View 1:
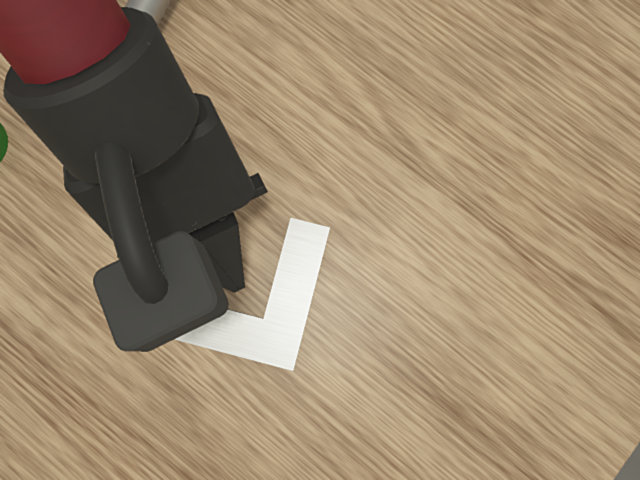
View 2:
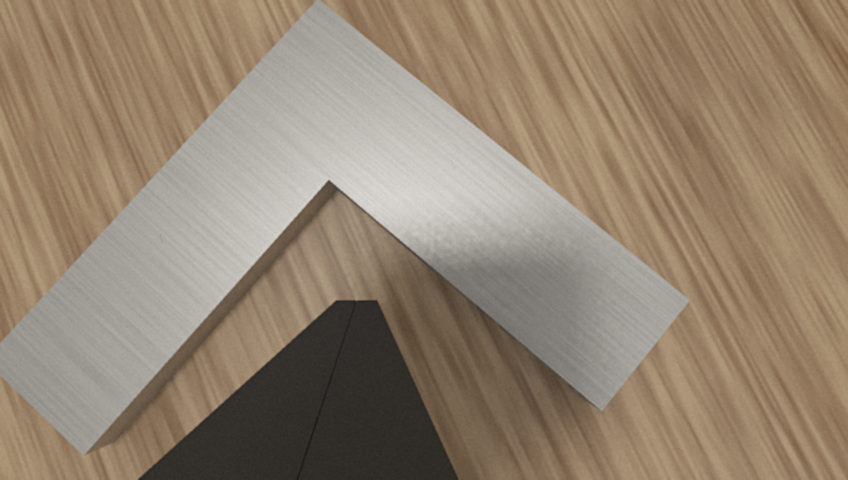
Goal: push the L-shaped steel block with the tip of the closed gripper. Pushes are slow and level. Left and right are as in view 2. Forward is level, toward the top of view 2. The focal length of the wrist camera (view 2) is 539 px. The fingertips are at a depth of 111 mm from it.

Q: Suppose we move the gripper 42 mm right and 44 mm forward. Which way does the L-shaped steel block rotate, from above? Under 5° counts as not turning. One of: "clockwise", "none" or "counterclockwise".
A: counterclockwise
